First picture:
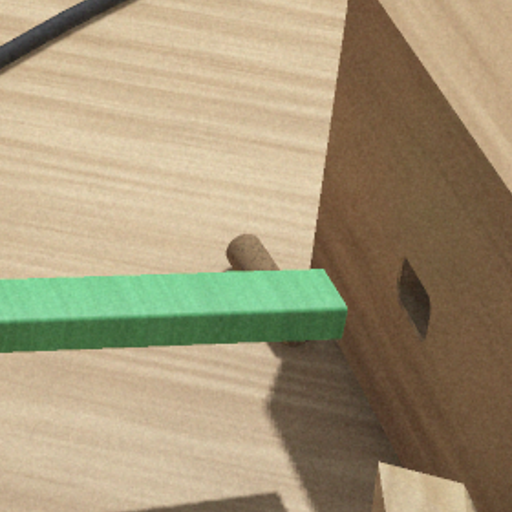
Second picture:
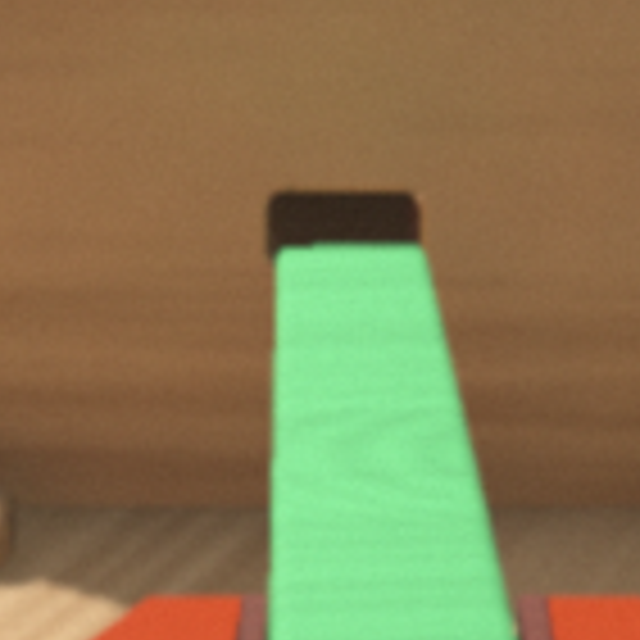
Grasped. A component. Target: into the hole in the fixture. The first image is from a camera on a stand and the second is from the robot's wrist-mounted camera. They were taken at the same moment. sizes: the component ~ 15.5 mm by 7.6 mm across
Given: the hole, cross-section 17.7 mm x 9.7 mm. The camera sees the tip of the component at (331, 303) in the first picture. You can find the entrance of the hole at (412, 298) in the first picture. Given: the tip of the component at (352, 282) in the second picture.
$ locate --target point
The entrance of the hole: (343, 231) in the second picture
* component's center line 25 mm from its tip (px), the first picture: (209, 308)
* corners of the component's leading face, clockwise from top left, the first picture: (321, 266), (348, 308), (341, 341), (314, 299)
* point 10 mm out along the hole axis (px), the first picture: (364, 302)
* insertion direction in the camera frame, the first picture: [0.98, -0.08, 0.19]
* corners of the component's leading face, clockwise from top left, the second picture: (277, 249), (426, 246), (426, 315), (278, 318)
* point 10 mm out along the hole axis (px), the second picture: (342, 264)
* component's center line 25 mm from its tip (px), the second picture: (361, 372)
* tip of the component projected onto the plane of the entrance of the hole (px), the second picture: (353, 224)
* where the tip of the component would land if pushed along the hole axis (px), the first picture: (415, 297)

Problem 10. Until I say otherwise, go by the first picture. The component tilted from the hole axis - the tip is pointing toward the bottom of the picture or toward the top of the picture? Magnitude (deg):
2° down

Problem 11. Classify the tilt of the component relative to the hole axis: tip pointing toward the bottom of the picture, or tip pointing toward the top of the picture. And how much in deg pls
2° down

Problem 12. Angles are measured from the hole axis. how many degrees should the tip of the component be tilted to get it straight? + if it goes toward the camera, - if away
+4°

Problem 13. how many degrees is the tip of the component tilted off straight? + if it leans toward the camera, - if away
-4°

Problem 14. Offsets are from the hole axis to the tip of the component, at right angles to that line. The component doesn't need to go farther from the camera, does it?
Yes, it does.

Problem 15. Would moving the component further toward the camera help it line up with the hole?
No

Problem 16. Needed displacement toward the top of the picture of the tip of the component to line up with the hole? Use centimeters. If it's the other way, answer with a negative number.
-0.02

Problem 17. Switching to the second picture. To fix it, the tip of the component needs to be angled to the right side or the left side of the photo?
It needs to be angled to the right side.
